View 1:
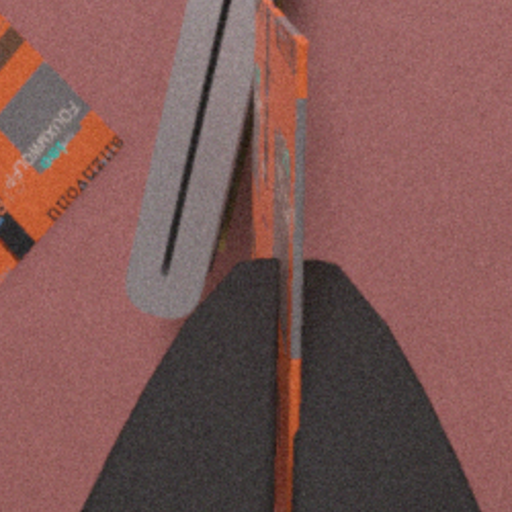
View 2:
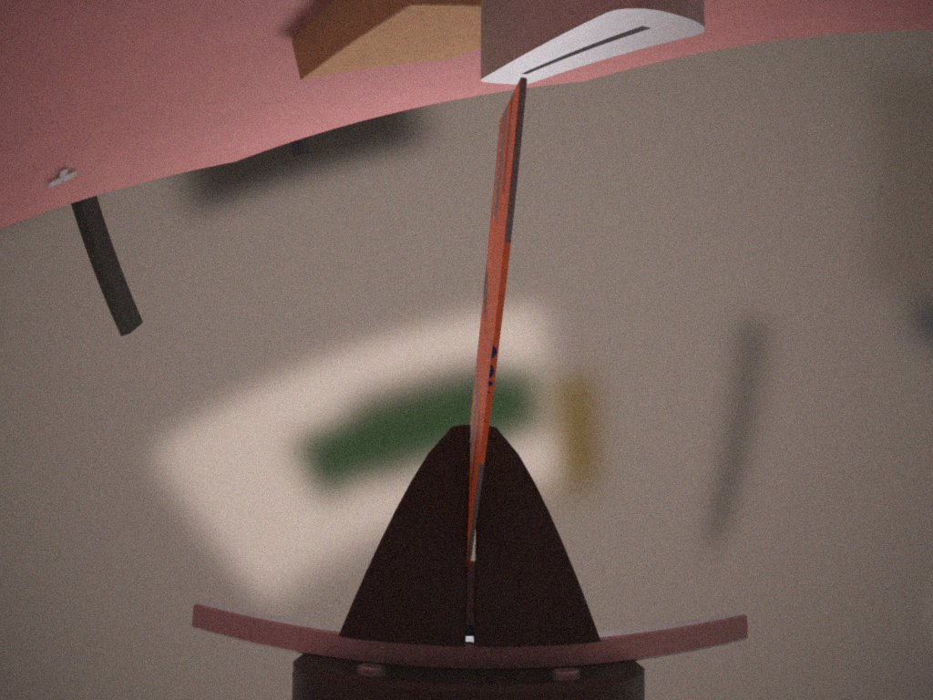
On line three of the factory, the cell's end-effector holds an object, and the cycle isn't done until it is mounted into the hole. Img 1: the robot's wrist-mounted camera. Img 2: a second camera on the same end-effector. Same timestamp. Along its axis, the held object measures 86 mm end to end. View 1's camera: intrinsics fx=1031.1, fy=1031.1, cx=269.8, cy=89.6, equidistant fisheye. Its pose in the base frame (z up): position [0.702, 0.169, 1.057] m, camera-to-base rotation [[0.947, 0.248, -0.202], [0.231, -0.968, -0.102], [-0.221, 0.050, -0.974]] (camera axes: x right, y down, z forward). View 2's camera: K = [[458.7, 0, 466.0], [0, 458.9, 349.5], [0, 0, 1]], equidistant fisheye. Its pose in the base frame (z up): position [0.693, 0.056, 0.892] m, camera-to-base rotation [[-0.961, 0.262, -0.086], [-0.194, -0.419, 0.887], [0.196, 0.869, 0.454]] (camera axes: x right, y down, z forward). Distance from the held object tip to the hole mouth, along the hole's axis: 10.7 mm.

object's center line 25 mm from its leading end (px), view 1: [262, 185]
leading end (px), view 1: [255, 150]

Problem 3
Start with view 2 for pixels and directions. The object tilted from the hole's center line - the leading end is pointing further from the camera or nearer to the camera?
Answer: further
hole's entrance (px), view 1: [196, 133]

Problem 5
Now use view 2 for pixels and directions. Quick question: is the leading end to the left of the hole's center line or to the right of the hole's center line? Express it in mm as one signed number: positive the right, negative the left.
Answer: -11

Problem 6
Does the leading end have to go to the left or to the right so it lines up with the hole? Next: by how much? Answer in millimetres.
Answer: 11 mm right
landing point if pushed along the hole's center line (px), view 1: [257, 141]
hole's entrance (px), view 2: [568, 55]
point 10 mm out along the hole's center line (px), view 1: [190, 141]
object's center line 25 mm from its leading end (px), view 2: [497, 234]
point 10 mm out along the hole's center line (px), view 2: [567, 105]
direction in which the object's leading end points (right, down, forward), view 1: [-0.05, -0.15, 0.99]
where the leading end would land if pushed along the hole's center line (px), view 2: [510, 50]

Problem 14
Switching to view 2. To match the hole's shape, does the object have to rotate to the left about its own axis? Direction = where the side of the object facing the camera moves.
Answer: no

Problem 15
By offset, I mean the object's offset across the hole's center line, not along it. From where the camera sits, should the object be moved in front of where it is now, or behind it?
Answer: behind
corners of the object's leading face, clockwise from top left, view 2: [519, 78], [526, 79], [504, 119], [500, 118]

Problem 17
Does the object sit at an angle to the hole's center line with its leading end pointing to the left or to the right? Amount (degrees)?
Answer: 4° right
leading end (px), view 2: [509, 104]

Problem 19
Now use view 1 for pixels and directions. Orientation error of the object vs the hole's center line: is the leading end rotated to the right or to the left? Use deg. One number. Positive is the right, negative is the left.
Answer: -4

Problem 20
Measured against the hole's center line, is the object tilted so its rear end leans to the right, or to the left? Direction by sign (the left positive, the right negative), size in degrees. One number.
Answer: -4
